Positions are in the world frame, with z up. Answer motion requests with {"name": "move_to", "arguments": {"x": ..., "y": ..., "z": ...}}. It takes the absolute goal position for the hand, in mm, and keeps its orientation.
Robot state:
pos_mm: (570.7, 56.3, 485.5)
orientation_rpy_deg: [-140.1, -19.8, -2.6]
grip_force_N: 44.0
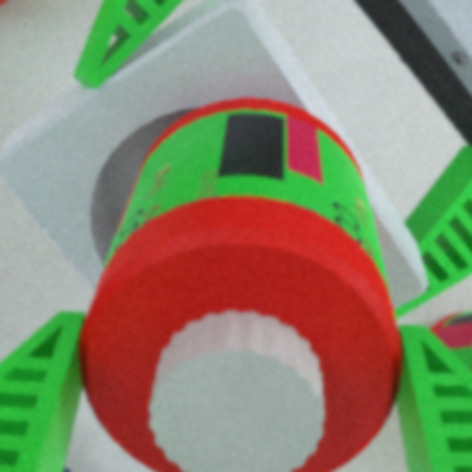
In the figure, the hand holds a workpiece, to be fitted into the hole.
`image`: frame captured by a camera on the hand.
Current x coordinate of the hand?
570.7
